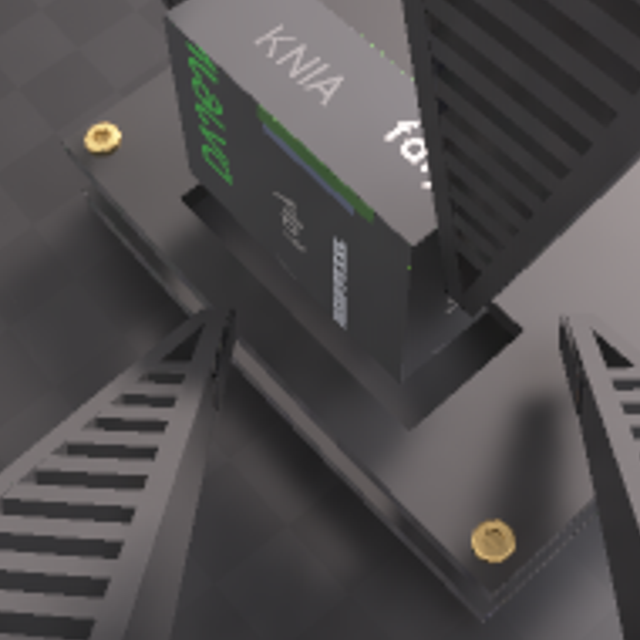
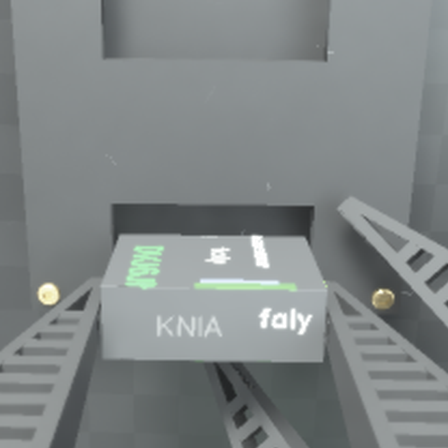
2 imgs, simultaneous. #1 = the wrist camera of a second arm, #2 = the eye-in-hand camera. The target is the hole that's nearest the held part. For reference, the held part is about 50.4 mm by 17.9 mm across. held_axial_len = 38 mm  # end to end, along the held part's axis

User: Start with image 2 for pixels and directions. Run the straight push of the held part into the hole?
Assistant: Not yet. Swing the held part's back end 3° further from the camera, pivoting on its leading end. Then slide it straight in.
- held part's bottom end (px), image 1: (332, 240)
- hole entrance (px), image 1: (345, 262)
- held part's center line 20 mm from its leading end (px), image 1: (331, 165)
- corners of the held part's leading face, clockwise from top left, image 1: (190, 172), (274, 115), (486, 312), (399, 383)
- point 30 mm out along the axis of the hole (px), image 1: (336, 160)
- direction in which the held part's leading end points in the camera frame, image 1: [-0.02, 0.58, 0.81]
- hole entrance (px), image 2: (211, 245)
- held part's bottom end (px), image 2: (211, 266)
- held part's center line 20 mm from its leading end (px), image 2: (212, 294)
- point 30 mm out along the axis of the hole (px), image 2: (212, 291)
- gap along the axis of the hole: 1.0 cm
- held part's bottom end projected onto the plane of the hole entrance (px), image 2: (211, 252)
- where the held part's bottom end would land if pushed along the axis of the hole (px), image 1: (335, 270)
